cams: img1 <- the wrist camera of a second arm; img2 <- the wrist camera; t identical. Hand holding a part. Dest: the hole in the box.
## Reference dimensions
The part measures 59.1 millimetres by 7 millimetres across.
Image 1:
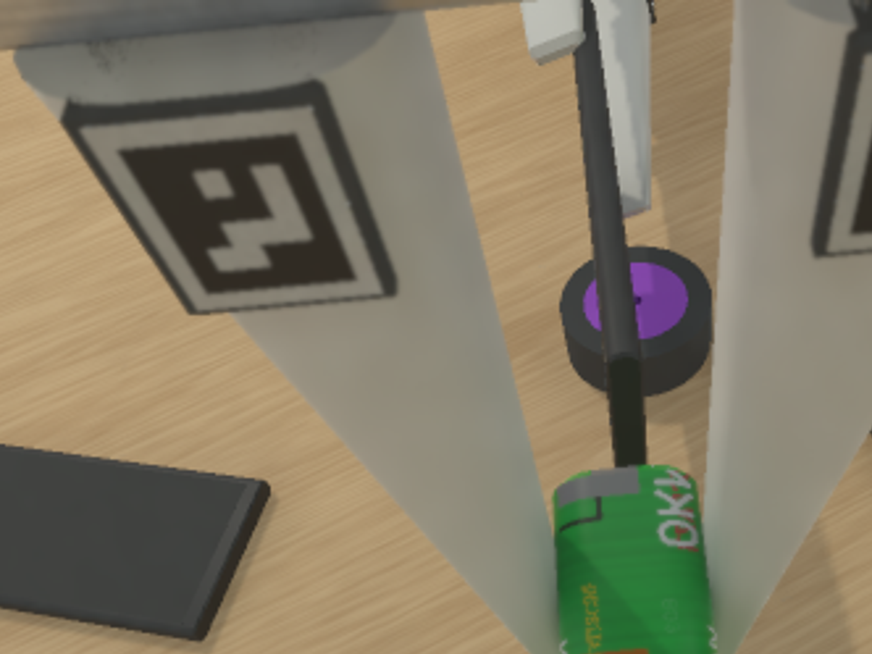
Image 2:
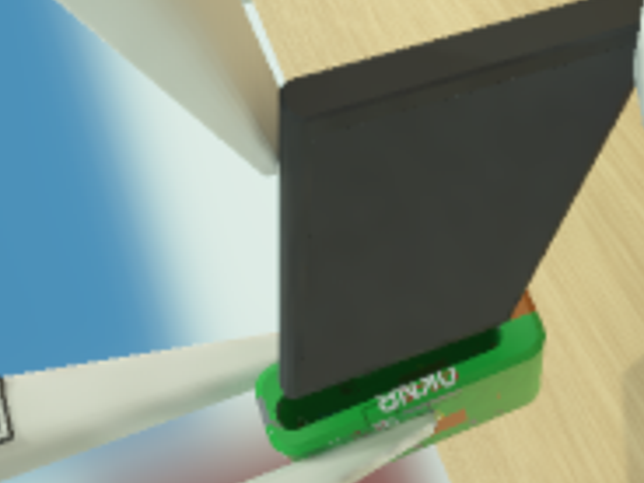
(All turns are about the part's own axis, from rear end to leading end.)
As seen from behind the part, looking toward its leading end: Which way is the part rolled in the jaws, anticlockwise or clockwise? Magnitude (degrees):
anticlockwise, 17°

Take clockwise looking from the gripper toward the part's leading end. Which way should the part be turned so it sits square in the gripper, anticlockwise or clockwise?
clockwise

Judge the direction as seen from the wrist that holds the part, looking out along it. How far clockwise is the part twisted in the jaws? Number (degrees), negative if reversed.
-17

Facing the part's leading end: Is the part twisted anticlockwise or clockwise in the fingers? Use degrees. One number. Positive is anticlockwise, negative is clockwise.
-17
